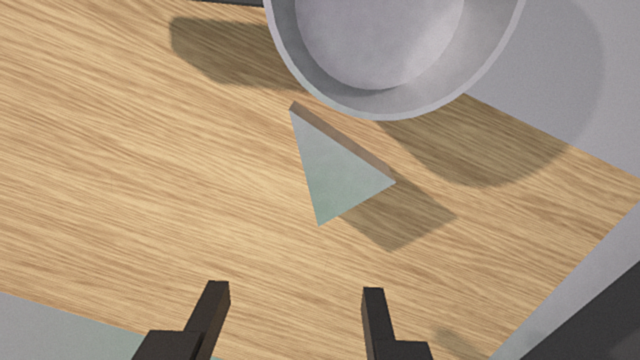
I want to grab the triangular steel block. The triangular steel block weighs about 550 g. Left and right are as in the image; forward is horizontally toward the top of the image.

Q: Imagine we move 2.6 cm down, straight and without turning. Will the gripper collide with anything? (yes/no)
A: no

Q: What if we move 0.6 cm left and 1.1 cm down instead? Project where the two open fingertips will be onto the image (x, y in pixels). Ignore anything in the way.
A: (224, 275) and (347, 280)

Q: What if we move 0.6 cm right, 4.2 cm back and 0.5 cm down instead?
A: (252, 342) and (367, 347)
